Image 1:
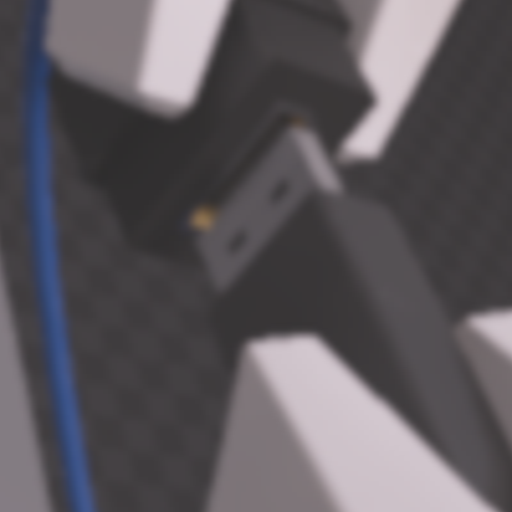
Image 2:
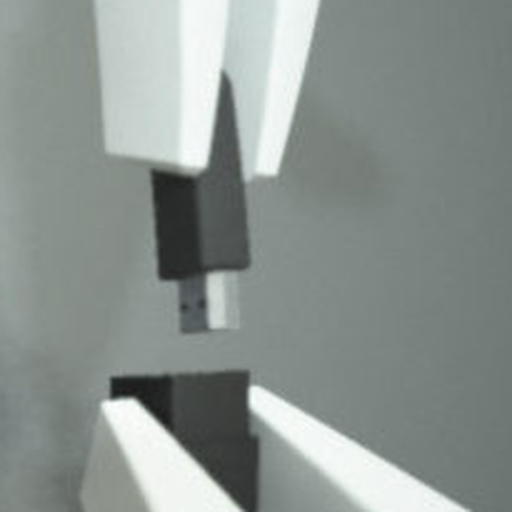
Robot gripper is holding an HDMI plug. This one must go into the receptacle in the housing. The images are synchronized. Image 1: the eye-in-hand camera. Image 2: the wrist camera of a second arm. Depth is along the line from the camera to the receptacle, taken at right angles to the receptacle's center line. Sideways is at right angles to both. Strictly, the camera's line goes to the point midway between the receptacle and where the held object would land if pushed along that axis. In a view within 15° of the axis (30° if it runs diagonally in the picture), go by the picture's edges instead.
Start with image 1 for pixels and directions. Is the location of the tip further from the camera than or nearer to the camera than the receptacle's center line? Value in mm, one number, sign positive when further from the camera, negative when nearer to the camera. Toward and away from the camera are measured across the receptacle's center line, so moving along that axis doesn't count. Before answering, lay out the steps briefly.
Image 1: tip at (260, 189), receptacle at (253, 173)
Image 2: tip at (206, 331), receptacle at (176, 373)
Let g be the gap along the axis, d the offset away from image 1's camera, and s the offset to the right in image 1
s ≈ -0.1 mm
In image 1 it looks 1.5 mm out along the axis: 0.76 g + 0.65 d = 1.5
In image 2 it looks 5.1 mm across the axis (right is positive): -1.0 d - 0.07 s = 5.1
Solving: g = 6.3 mm, d = -5.1 mm
Final answer: -5.1

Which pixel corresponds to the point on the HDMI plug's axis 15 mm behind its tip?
(320, 312)

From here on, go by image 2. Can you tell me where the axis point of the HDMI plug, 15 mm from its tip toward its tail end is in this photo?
(200, 237)

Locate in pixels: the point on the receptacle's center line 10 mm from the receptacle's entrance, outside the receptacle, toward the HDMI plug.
(174, 310)

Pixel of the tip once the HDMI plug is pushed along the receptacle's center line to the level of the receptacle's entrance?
(207, 372)

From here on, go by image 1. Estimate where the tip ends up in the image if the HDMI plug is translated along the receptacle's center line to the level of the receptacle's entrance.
(236, 141)

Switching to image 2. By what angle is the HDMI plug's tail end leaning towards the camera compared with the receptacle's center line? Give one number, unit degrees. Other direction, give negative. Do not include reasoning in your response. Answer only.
0

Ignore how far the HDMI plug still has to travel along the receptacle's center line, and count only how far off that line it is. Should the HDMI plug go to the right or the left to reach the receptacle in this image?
The left
